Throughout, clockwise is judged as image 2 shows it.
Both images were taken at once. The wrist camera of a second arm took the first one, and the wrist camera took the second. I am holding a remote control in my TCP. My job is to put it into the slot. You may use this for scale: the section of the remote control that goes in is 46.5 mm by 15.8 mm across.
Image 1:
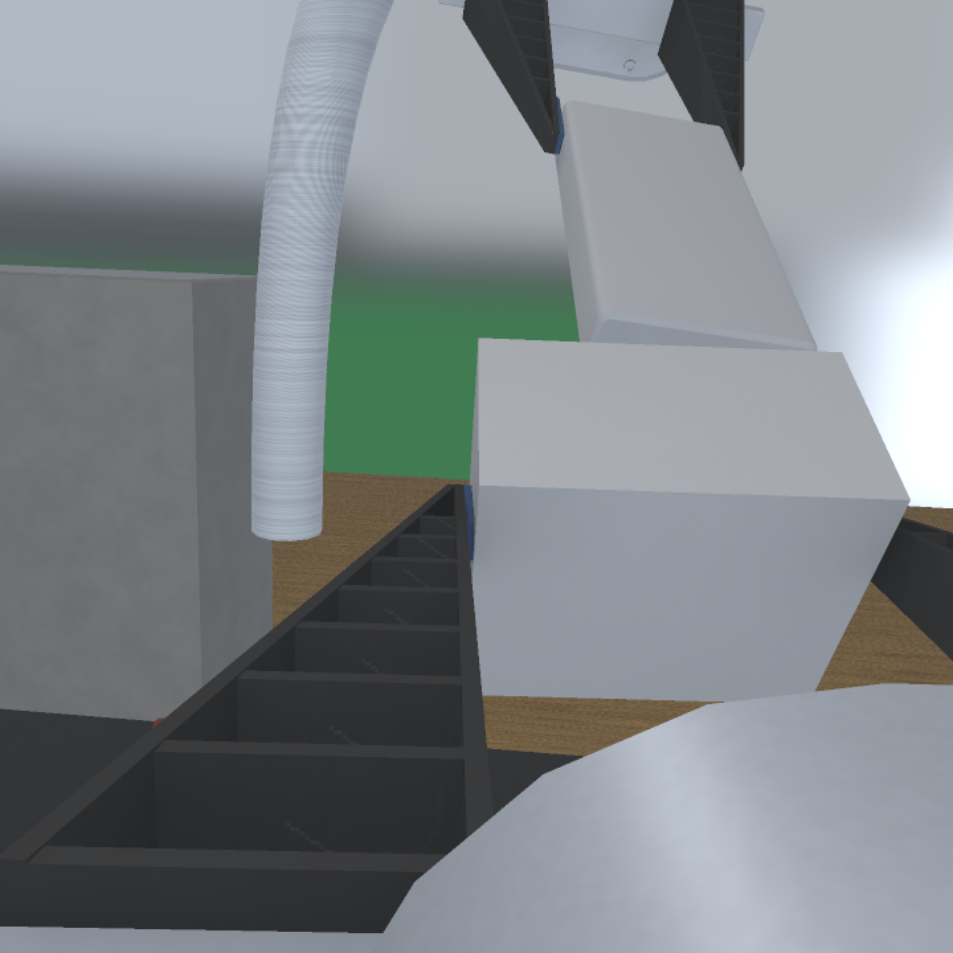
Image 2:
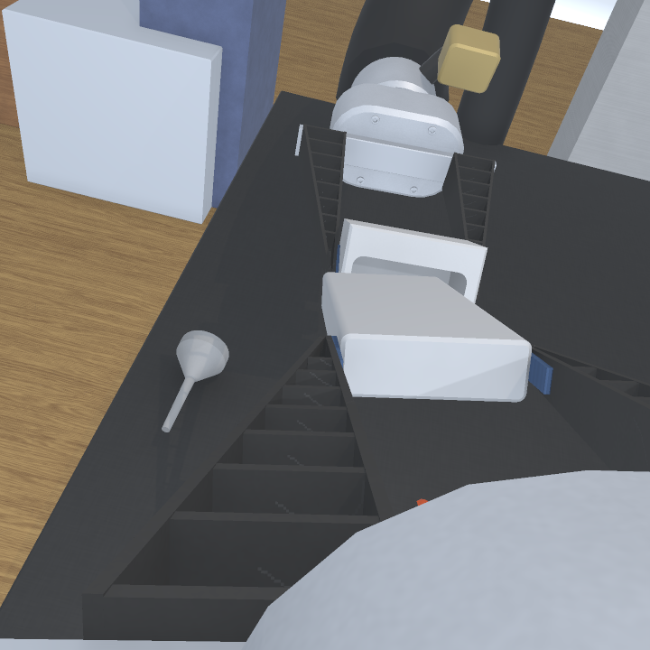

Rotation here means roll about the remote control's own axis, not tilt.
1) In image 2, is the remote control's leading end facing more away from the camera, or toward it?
away
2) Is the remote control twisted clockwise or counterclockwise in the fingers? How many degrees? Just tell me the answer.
0°
